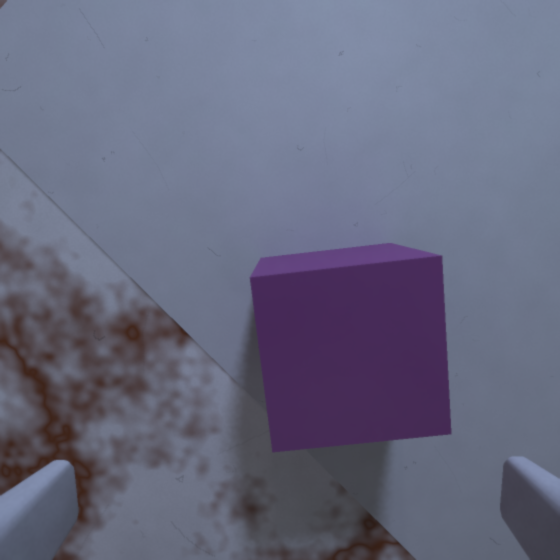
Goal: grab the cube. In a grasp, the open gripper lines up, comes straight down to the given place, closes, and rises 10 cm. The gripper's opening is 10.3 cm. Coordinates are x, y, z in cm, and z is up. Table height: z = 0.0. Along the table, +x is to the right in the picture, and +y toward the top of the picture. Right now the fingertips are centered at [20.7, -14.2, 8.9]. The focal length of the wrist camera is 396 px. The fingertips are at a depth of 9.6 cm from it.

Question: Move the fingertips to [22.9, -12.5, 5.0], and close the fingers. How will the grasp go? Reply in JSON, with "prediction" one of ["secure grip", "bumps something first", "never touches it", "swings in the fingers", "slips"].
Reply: {"prediction": "secure grip"}

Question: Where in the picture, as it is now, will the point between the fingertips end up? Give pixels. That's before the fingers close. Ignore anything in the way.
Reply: [352, 363]

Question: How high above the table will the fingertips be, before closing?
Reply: 5.0 cm
